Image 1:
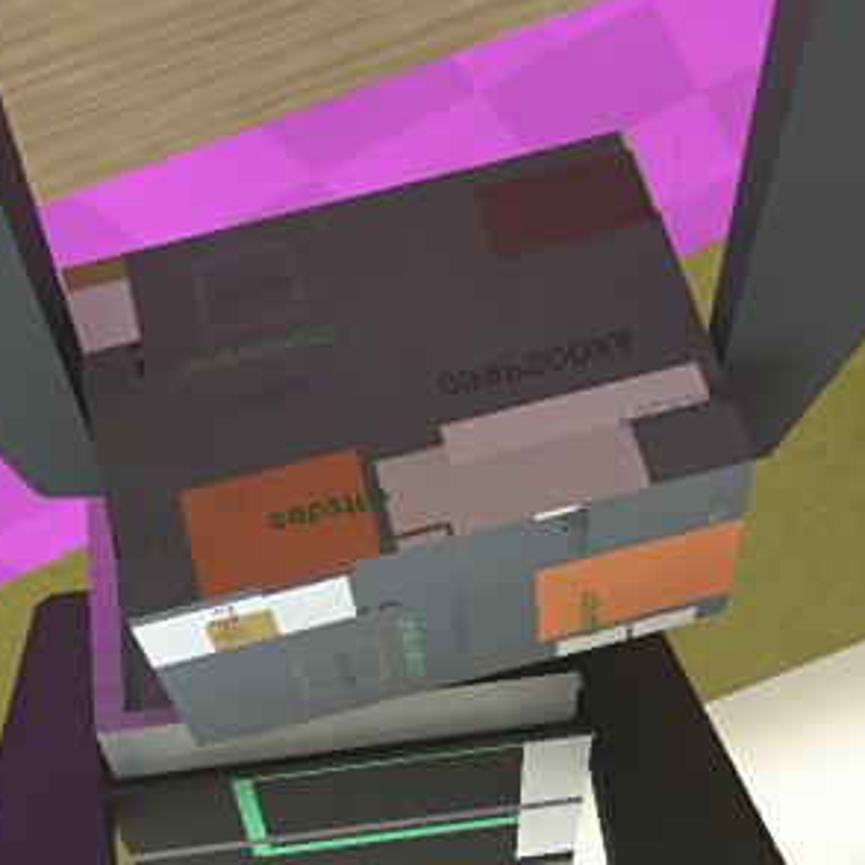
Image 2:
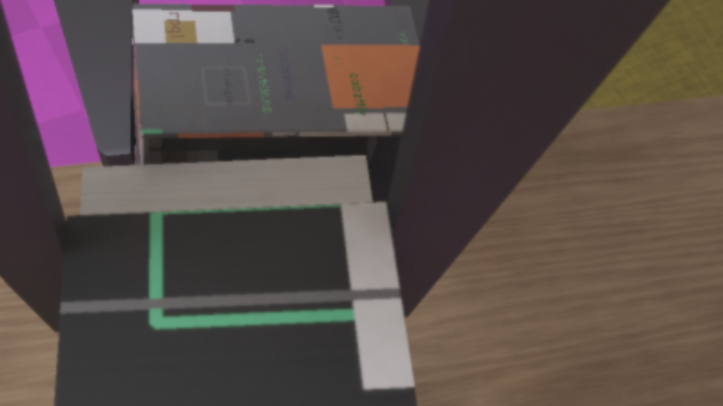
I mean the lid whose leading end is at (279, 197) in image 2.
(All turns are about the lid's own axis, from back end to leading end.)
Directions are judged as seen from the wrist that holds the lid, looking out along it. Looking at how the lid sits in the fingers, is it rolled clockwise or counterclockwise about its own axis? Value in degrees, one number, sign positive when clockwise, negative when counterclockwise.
-11
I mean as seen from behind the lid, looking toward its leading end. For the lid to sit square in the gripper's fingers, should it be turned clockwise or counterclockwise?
Clockwise
